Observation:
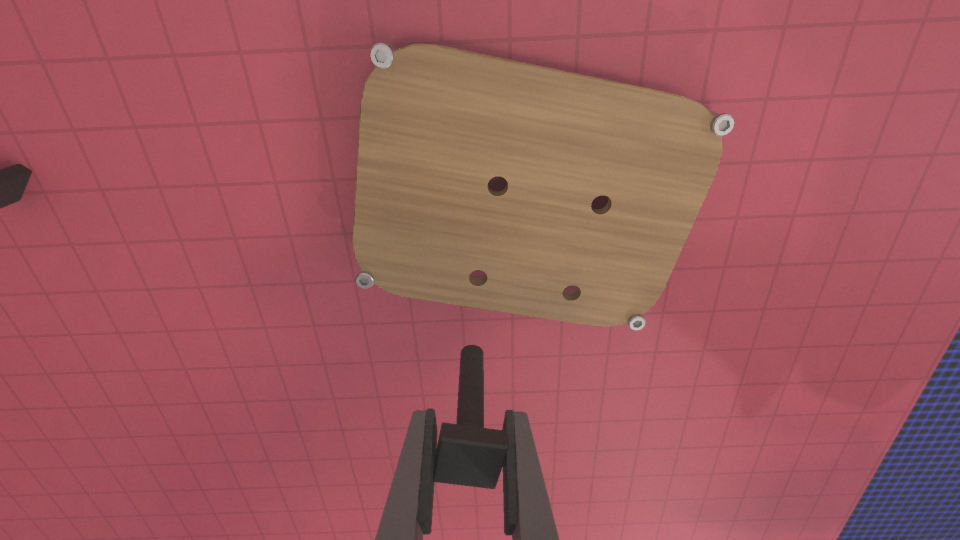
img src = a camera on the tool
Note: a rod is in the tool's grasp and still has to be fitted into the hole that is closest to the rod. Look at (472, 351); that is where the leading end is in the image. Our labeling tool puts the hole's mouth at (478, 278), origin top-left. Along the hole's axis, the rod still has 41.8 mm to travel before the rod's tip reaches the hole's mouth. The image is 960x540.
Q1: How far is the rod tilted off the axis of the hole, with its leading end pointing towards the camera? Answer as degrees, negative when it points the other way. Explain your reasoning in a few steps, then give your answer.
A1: Leading end at (472, 351)
30 mm back along its center line: (469, 437)
If it were straight, that would be at (470, 436)
The difference has a component of 1.1 px away from the camera
At about 3.04 px/mm, that's 1.1 / 3.04 = 0.4 mm
Its back end leans asin(0.4 / 30) = 1° that way, so its leading end points towards the camera
Answer: 1

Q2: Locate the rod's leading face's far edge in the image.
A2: (472, 358)

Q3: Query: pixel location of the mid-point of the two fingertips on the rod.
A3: (469, 420)

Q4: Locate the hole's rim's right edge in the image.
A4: (487, 278)

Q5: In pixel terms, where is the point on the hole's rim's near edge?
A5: (478, 270)

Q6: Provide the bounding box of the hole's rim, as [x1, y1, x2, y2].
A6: [468, 270, 487, 286]

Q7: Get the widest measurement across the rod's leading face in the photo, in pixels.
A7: 17 px

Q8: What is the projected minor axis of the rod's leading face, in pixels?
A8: 13 px

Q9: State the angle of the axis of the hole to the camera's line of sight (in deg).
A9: 30°

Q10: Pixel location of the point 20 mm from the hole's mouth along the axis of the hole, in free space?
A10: (478, 308)

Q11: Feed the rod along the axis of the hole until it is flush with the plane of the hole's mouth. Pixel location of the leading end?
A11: (473, 277)

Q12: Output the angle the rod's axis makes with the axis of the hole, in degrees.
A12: 1°
